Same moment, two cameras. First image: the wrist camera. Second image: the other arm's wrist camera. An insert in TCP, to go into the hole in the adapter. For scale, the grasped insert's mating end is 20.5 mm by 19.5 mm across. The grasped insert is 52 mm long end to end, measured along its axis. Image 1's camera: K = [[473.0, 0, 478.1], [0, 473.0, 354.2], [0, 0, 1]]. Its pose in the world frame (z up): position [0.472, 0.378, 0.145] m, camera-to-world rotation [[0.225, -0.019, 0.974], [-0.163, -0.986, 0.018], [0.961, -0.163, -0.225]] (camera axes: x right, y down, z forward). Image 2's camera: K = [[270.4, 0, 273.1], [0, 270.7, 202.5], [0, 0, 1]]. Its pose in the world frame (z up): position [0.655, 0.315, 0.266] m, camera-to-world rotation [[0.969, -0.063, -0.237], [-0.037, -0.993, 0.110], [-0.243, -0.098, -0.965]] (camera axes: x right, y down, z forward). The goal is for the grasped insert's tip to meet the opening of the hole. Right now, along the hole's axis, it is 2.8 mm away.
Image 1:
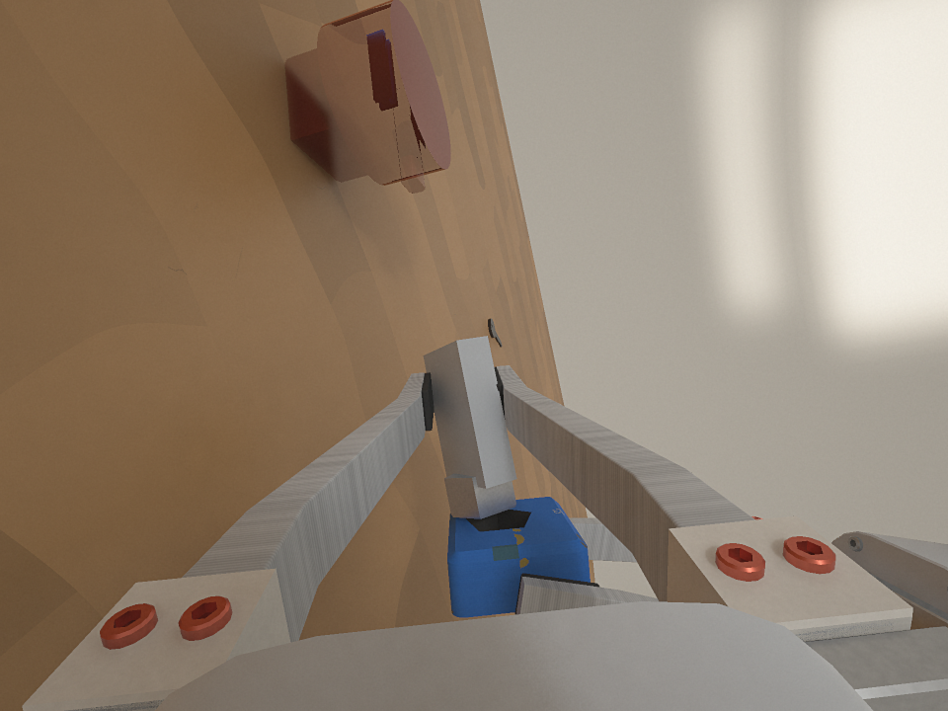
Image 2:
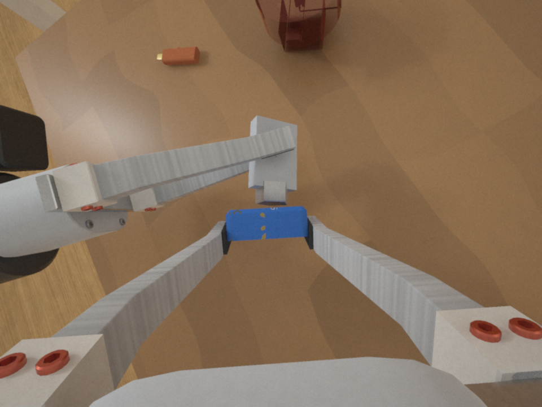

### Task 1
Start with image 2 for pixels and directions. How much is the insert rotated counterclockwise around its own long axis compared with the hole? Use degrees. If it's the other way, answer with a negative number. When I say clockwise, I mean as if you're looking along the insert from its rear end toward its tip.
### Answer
25
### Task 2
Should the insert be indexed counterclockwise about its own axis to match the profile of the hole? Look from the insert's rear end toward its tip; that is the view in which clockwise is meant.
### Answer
no
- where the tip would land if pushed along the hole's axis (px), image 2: (272, 208)
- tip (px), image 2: (272, 203)
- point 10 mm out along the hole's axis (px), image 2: (268, 191)
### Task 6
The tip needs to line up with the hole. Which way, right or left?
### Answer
left
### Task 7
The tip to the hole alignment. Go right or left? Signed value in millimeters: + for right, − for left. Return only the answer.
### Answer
-1.9
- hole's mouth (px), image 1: (499, 519)
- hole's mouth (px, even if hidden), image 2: (269, 208)
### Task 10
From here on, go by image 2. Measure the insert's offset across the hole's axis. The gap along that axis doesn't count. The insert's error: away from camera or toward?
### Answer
Away from the camera.
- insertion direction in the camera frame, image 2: [0.06, 1.00, -0.03]
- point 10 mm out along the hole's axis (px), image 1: (496, 486)
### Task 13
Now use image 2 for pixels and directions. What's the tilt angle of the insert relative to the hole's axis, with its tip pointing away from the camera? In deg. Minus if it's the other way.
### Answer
-7
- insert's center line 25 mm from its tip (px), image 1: (469, 429)
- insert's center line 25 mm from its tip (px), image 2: (273, 164)
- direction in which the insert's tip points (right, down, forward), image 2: [-0.02, 0.99, -0.14]
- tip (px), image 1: (485, 509)
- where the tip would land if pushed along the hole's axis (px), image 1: (486, 518)
